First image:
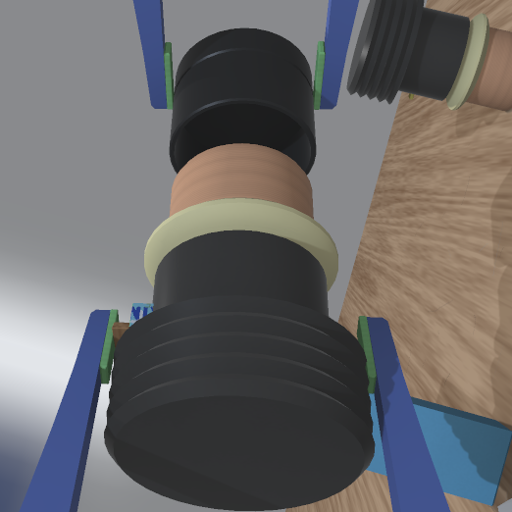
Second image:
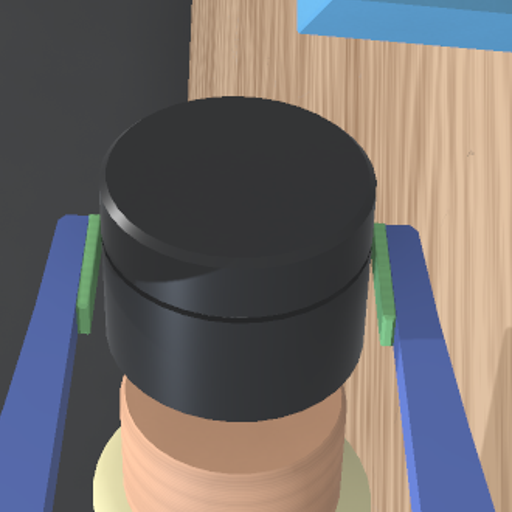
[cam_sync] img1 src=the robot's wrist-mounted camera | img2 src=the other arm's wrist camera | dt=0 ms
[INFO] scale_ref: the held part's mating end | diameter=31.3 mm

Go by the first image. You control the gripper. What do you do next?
It's lined up and straight, so guide it straight in.
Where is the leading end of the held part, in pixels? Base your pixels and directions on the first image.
(241, 191)
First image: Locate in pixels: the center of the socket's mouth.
(241, 154)
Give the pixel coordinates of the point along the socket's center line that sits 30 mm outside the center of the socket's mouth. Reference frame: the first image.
(240, 254)
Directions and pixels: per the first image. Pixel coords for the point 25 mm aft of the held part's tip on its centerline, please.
(239, 279)
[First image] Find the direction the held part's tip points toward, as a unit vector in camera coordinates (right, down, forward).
[0.09, -0.76, 0.65]
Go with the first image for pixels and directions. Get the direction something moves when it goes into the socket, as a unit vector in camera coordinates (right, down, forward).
[0.09, -0.76, 0.65]
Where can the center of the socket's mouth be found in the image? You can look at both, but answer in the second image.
(233, 327)
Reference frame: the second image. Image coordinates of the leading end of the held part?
(232, 388)
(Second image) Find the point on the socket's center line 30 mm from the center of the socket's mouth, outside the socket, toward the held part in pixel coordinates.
(231, 477)
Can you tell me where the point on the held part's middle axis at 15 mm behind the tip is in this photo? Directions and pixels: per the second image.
(231, 462)
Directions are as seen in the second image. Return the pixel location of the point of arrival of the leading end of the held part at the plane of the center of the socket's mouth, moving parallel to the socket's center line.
(233, 327)
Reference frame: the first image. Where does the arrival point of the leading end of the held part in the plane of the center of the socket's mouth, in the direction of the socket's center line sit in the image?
(241, 154)
